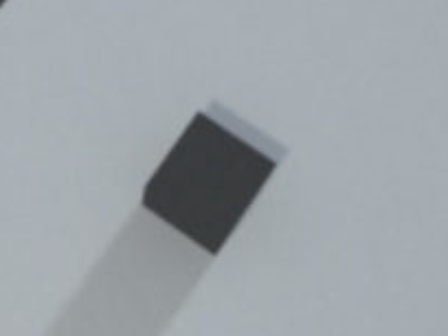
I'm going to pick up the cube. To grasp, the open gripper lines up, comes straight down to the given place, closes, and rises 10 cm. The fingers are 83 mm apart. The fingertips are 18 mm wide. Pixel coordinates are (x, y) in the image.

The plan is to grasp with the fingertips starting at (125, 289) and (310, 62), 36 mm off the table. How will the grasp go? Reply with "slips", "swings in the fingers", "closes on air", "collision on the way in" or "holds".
closes on air
